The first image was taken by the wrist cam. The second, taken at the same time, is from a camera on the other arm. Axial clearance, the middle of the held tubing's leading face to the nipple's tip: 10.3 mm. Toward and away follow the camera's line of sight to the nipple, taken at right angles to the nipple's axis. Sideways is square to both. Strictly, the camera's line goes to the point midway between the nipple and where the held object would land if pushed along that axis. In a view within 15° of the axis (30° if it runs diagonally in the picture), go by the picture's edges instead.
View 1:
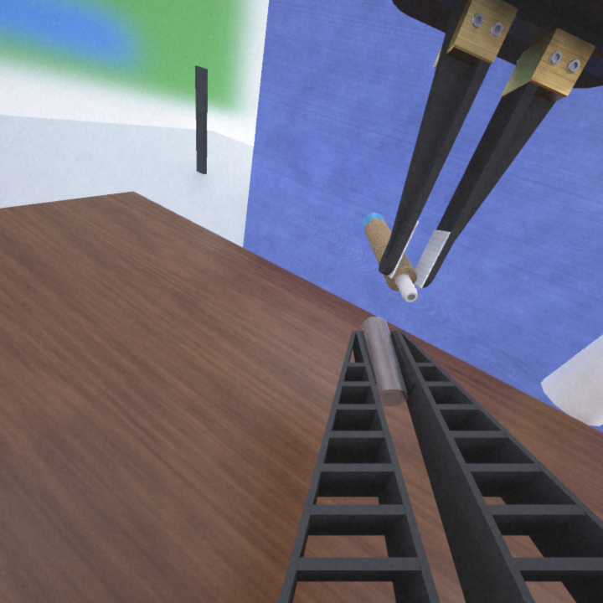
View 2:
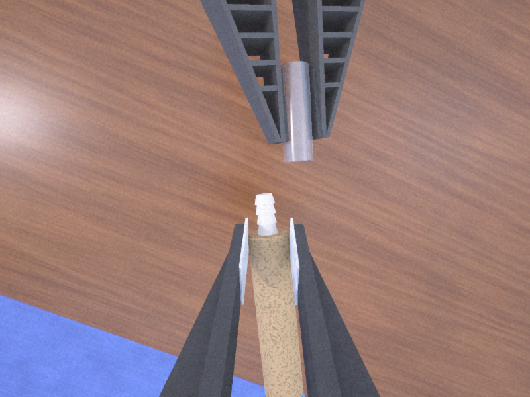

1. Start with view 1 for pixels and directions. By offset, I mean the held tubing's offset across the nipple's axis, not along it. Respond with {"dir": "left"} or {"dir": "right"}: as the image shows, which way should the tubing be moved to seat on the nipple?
{"dir": "right"}
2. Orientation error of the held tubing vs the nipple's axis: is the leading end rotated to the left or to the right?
Right
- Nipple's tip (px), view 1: (411, 297)
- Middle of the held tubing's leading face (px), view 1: (373, 325)
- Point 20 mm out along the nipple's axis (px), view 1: (426, 326)
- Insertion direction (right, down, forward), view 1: [0.01, -0.63, 0.78]
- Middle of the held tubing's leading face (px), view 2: (298, 161)
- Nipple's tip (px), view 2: (263, 194)
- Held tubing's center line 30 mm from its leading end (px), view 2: (294, 85)
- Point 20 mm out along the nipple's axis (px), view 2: (258, 139)
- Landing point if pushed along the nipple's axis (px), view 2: (300, 186)
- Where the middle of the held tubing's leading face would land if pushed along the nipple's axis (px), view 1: (369, 310)
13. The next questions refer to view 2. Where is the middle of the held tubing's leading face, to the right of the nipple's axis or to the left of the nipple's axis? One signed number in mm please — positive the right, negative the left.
14.4
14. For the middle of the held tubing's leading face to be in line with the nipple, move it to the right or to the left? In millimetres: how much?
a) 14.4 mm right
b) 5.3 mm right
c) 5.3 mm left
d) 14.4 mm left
d
